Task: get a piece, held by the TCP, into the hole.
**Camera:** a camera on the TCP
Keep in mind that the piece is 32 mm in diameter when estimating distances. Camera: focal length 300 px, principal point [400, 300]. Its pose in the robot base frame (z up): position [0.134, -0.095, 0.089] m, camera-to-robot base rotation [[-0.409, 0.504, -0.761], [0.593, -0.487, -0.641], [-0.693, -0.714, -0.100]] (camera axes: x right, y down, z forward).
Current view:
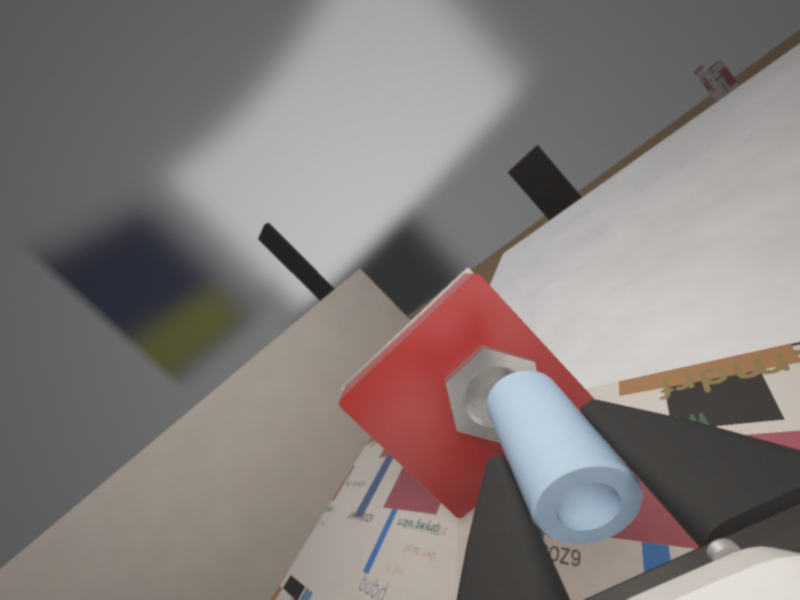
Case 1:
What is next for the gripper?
Swing the piece's back end 10° up in the image, pivoting on its leading end. Move the piece 1 mm right and 15 mm down in the image. Then guide it straight in.

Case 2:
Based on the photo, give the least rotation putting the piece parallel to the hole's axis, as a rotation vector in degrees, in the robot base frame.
[4, -6, 8]

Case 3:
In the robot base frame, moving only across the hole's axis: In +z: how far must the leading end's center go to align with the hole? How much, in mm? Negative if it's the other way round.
-12

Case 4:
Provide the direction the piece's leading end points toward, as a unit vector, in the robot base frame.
[-0.88, -0.46, 0.12]

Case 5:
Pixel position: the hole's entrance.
[495, 397]

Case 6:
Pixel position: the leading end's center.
[522, 402]

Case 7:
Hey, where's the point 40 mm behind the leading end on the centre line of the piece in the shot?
[572, 482]

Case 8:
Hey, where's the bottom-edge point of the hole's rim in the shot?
[494, 424]

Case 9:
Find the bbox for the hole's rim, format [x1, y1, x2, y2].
[466, 369, 524, 424]

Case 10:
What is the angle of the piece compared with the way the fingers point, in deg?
1°

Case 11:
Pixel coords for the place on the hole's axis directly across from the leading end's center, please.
[523, 435]

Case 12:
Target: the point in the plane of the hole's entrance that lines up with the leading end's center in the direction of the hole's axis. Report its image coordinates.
[494, 371]
